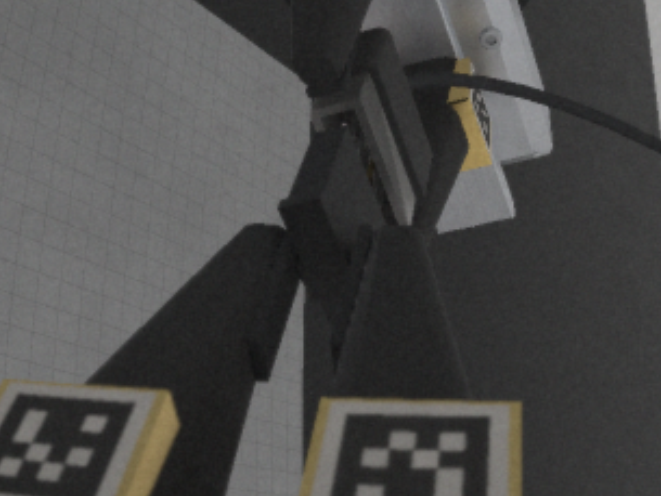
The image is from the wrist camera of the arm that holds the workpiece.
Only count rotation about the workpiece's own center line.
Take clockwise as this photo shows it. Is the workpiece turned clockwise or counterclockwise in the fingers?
counterclockwise
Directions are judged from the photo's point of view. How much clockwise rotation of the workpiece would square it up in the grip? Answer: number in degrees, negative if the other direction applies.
15.1
